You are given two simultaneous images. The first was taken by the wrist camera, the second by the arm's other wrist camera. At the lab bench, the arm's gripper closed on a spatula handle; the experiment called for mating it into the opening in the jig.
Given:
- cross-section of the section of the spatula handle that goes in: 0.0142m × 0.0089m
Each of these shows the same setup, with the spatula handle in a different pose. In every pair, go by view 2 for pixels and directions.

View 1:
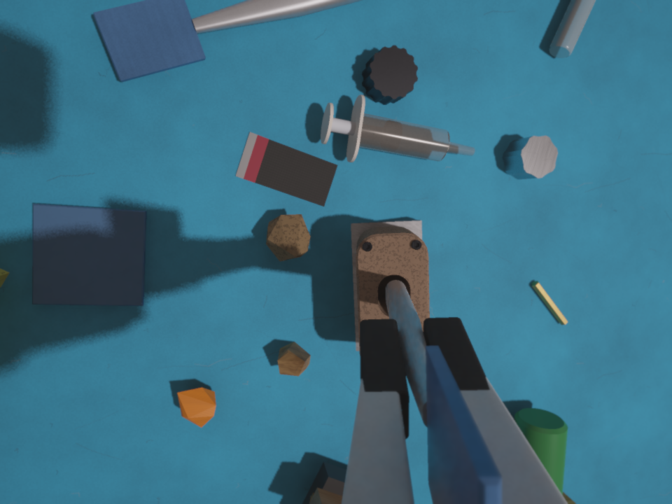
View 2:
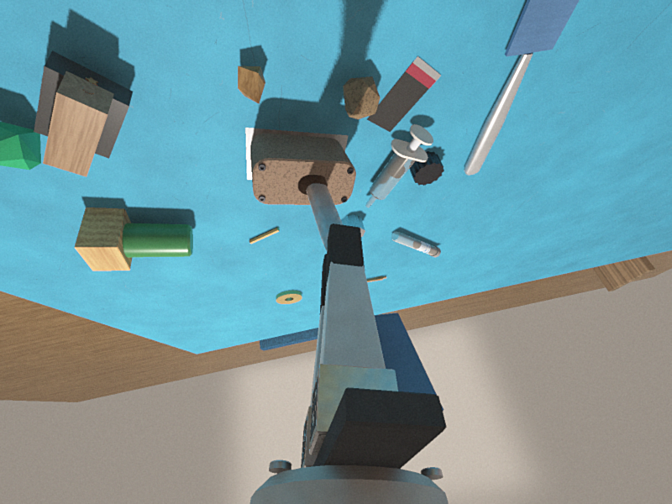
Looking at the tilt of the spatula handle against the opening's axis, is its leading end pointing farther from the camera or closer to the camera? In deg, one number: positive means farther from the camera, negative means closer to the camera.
0
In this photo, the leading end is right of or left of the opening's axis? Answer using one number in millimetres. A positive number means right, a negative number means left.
+1.4
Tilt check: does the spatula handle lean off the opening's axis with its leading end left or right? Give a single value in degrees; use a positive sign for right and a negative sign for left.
0
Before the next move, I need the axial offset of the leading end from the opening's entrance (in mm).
2.0 mm

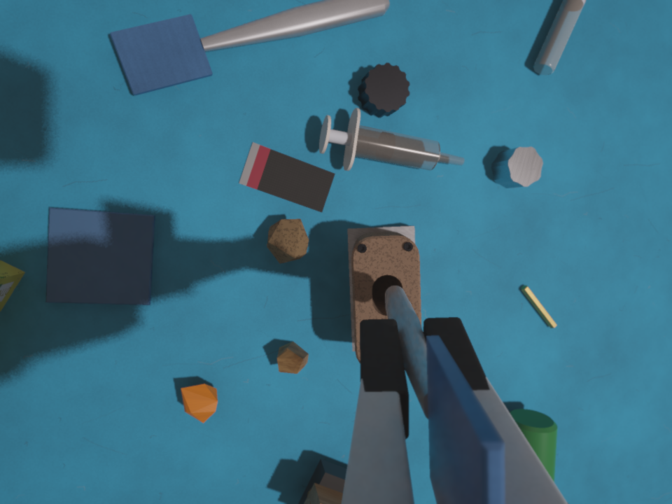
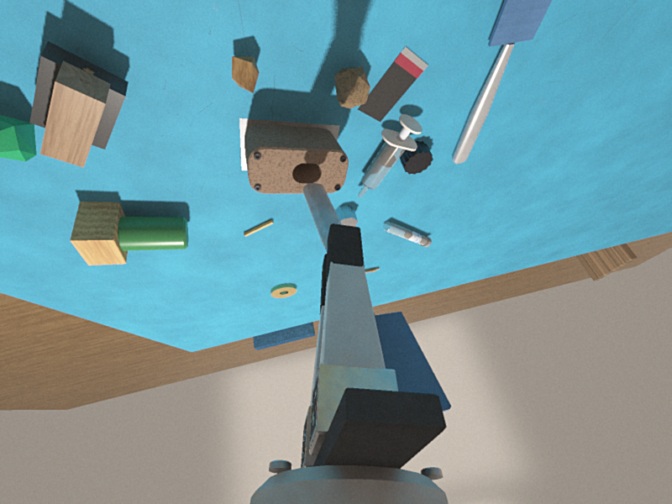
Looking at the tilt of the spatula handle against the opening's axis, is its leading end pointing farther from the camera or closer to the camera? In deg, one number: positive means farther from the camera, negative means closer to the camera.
0
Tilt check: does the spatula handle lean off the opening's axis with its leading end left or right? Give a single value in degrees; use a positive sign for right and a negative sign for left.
0
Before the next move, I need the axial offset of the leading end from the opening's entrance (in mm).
13.0 mm

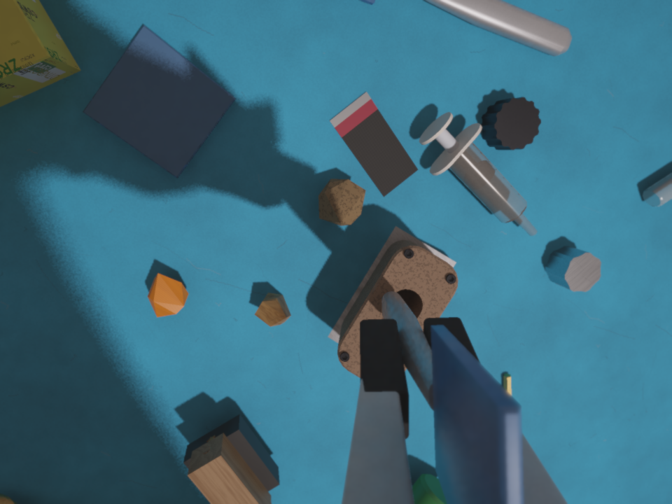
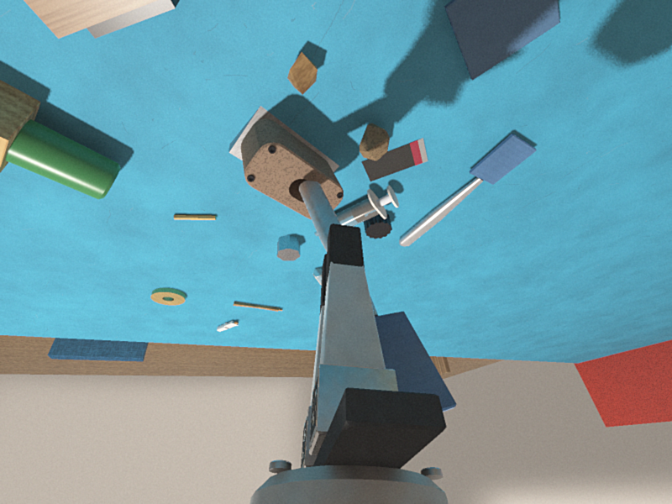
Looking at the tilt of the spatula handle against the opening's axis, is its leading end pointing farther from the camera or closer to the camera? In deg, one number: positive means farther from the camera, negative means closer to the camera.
-2
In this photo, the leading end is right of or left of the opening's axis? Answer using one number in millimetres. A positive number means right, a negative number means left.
+4.6
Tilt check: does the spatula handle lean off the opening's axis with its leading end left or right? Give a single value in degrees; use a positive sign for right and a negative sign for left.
-1
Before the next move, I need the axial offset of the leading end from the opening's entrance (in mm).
1.0 mm

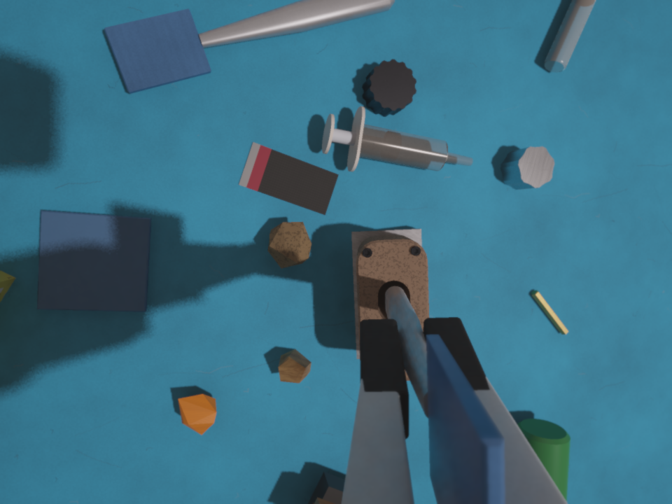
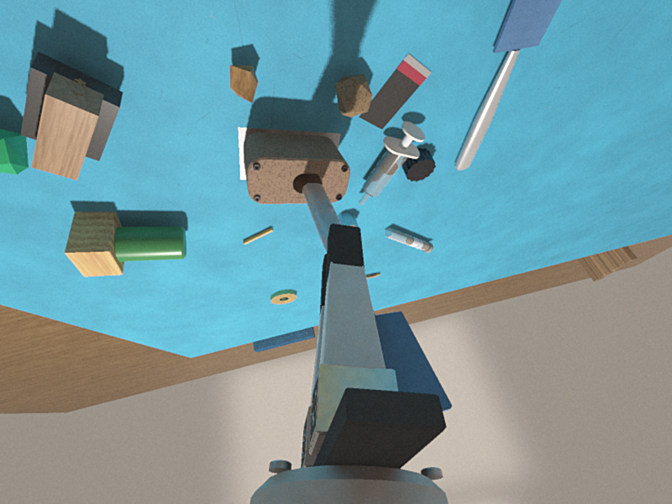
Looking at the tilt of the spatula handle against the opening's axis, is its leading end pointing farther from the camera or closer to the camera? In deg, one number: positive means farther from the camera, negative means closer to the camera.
0
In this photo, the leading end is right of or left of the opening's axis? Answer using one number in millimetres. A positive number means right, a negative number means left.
+1.6
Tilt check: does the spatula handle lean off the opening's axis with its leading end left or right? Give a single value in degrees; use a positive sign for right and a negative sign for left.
0
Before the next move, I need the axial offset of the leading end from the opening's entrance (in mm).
3.8 mm

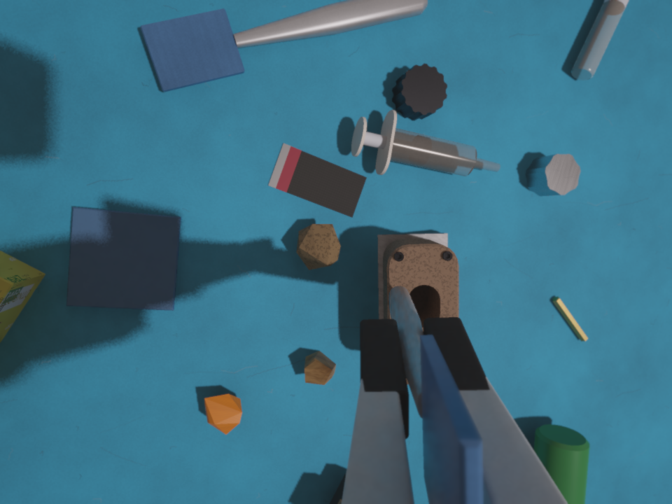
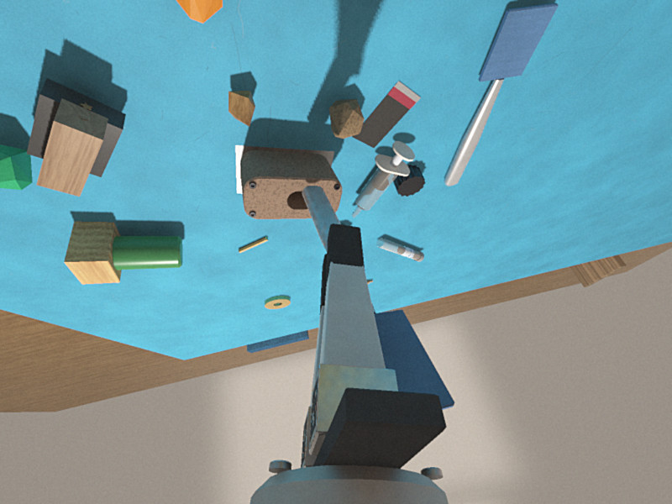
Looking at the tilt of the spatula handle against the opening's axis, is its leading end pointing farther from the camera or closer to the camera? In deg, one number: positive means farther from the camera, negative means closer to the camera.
+2
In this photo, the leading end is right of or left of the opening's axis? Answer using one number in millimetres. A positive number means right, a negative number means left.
+9.1
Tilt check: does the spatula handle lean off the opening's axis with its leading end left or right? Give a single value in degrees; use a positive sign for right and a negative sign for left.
-1
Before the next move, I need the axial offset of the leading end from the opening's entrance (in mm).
5.1 mm

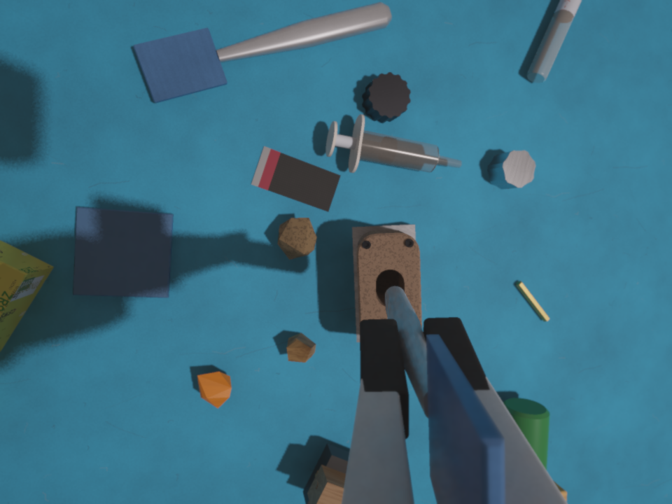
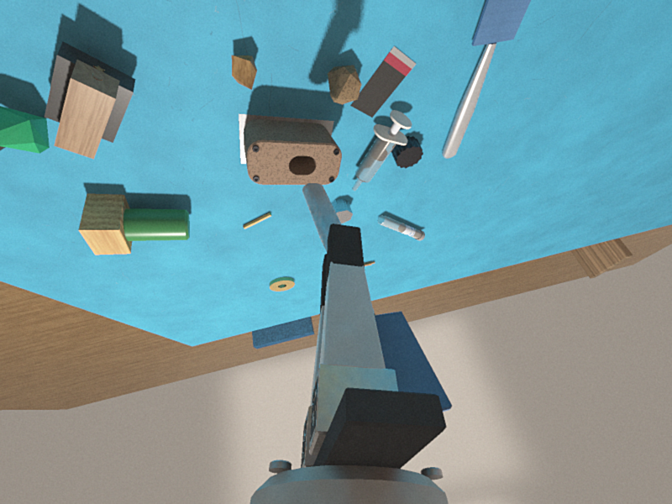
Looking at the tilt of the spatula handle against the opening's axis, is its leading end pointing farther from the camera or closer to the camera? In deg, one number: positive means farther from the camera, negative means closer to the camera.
0
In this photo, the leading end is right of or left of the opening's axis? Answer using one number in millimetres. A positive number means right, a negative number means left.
0.0
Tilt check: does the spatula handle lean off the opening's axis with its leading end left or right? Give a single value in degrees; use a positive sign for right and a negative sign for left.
0
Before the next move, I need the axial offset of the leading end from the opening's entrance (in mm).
28.9 mm
